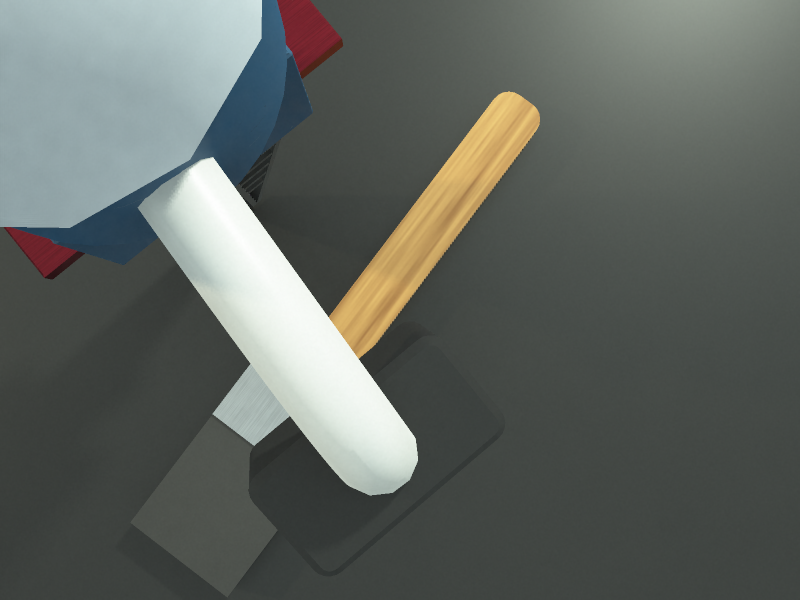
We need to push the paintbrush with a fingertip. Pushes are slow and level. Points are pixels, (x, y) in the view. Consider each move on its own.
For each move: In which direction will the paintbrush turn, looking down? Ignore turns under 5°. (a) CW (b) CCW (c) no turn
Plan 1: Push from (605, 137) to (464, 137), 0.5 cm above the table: b
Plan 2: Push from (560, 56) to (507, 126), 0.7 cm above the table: c
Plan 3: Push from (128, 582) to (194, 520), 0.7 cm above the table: c
